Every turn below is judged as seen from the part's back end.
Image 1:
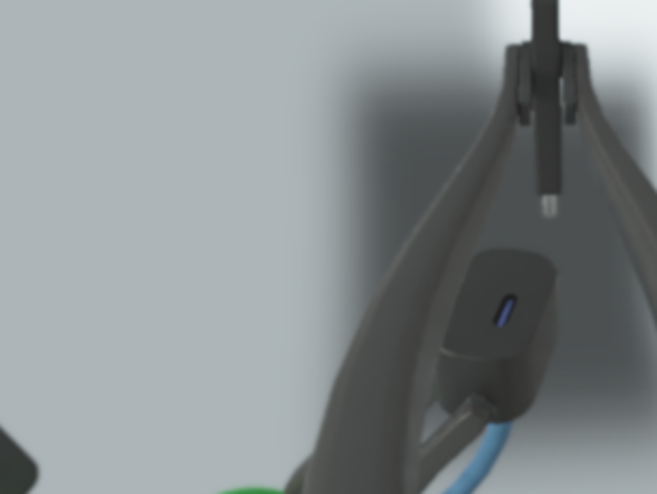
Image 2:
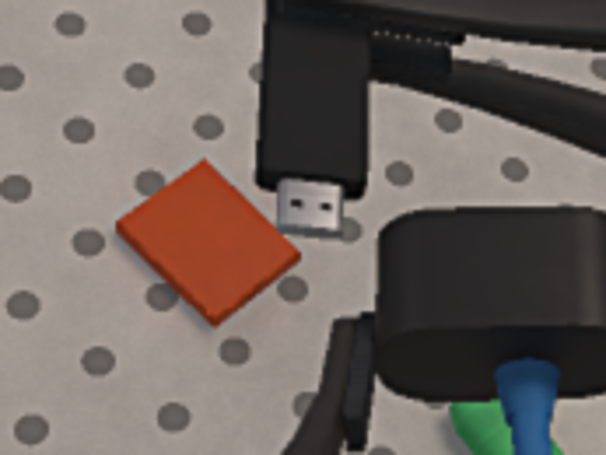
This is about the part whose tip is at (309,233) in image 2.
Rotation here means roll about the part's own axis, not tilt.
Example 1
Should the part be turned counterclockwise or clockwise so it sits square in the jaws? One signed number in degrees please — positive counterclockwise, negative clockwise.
2
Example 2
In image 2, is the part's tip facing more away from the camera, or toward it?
Toward
